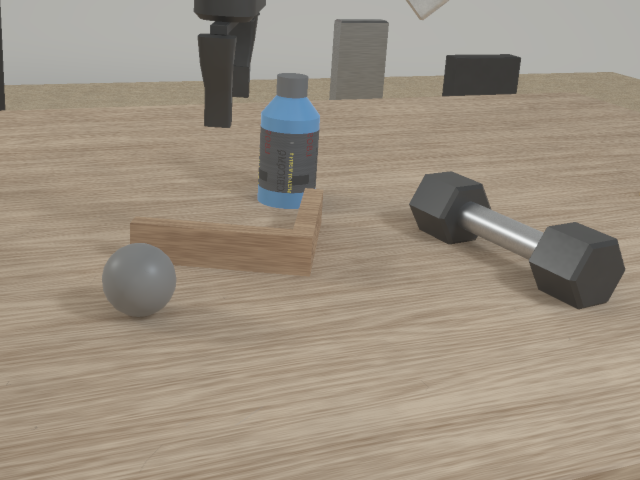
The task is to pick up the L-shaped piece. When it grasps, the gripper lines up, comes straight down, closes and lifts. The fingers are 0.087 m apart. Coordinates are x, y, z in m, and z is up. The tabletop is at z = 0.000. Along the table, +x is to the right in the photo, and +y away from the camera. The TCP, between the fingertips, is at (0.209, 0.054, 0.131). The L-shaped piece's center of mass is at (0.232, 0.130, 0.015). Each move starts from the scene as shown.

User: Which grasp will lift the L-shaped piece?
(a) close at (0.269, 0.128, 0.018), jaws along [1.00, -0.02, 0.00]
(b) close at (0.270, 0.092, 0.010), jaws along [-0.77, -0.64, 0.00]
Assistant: (a)

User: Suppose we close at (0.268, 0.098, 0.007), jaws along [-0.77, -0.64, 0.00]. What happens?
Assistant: It slips out as the fingers close.

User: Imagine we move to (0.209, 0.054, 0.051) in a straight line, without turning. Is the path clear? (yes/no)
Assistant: yes

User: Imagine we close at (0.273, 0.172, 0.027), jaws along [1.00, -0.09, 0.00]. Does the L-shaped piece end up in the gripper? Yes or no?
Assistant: Yes

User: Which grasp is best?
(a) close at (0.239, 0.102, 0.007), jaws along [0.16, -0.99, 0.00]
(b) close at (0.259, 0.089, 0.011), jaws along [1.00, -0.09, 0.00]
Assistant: (a)

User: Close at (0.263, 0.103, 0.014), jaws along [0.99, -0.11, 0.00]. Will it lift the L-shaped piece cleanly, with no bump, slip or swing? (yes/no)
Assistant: no

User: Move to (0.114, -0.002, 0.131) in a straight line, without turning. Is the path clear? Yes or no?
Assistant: Yes

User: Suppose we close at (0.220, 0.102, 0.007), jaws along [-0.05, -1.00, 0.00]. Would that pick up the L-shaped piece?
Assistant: Yes

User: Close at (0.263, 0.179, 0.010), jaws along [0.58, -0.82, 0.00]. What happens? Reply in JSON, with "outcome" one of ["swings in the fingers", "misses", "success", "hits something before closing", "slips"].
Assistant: {"outcome": "success"}

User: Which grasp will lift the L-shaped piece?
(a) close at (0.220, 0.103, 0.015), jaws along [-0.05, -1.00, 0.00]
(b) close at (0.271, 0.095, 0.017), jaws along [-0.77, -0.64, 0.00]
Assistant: (a)

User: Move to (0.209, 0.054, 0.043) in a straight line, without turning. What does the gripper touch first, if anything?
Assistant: Nothing
